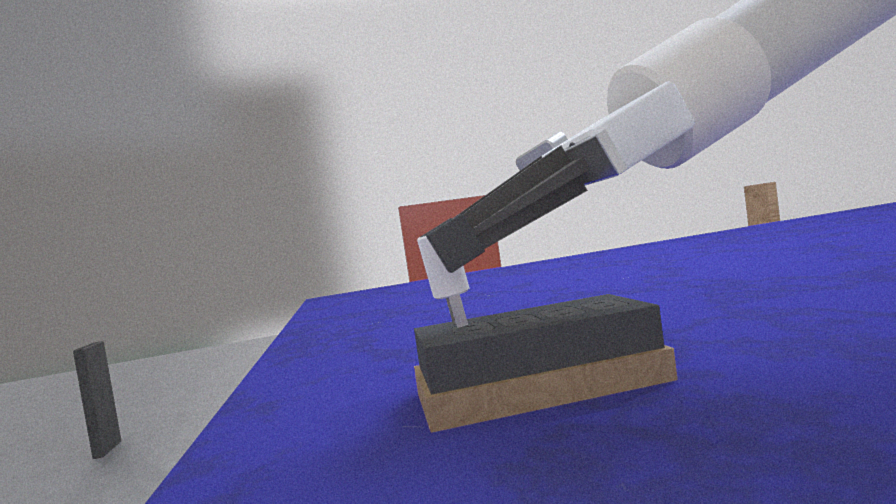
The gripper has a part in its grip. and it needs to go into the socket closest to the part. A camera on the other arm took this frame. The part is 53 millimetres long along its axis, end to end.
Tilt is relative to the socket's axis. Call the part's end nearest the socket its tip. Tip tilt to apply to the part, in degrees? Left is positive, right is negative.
+7.4°

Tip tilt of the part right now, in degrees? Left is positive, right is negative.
-7.4°

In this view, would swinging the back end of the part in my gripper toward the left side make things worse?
Yes

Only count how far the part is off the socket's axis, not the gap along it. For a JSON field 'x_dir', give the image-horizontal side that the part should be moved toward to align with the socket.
right
